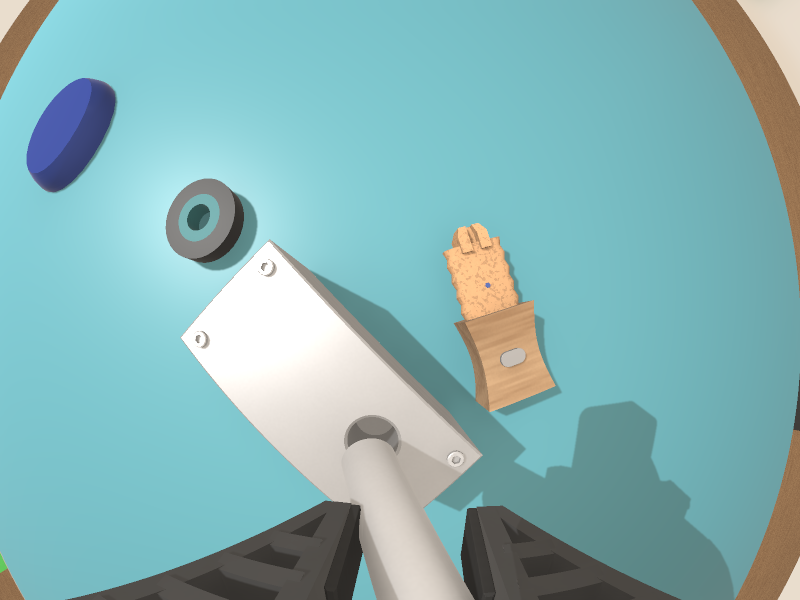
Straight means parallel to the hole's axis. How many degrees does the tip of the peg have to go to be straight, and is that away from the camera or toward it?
11°, away from the camera
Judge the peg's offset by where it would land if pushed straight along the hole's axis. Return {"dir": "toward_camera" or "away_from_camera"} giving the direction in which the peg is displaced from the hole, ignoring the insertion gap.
{"dir": "away_from_camera"}
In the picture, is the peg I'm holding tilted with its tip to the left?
Yes
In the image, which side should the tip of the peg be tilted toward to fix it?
Right
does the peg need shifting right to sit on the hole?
yes
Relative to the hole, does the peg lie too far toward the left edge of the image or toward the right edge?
It lies too far toward the left edge.
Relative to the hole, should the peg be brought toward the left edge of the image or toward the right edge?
It should be brought toward the right edge.
